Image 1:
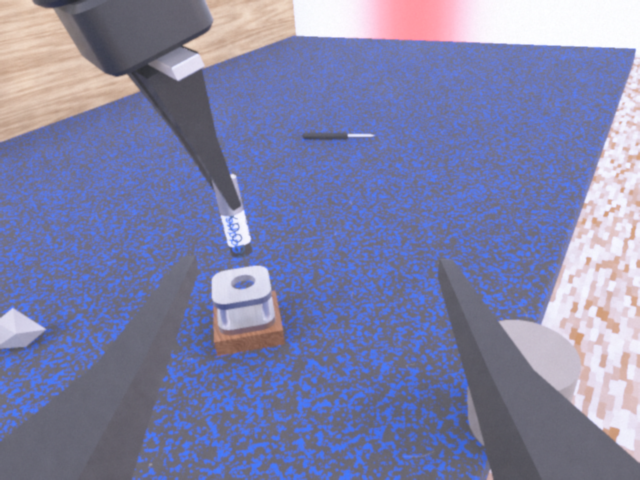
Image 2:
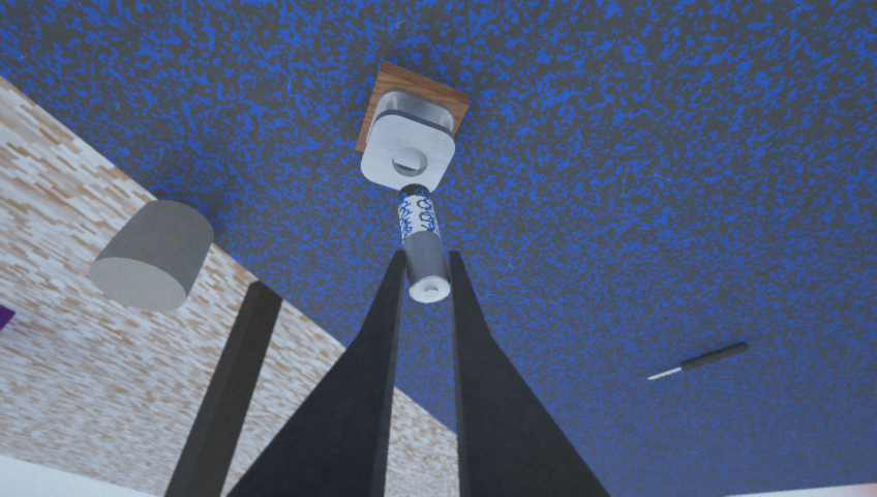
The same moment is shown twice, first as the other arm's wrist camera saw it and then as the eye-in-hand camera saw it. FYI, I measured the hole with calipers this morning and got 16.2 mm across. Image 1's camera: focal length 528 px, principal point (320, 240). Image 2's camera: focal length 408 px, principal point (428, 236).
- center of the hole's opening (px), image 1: (243, 281)
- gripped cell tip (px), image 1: (242, 253)
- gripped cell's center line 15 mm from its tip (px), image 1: (236, 231)
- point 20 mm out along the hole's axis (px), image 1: (238, 255)
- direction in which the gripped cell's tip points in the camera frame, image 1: [0.16, 0.90, 0.40]
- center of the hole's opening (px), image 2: (409, 162)
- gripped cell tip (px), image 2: (413, 196)
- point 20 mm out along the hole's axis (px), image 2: (407, 190)
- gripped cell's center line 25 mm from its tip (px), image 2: (421, 238)
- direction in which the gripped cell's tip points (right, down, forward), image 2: [-0.14, -0.70, 0.70]
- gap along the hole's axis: 19.5 mm
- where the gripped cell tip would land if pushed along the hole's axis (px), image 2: (415, 168)
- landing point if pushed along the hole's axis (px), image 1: (246, 278)

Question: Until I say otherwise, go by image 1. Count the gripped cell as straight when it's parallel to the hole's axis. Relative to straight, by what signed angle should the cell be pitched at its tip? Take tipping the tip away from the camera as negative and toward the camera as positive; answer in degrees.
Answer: -8°

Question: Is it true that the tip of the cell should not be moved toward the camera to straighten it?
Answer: Yes

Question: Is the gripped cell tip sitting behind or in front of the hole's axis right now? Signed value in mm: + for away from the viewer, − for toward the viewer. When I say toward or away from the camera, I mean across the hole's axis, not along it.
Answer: +3.3

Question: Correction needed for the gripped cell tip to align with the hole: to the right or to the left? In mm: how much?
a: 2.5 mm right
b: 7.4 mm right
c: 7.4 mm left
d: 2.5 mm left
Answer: d

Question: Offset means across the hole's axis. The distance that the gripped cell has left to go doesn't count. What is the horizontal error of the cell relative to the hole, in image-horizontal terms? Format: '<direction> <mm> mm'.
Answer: right 2.5 mm

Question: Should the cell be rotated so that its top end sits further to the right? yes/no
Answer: yes

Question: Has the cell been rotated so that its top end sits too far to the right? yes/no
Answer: no
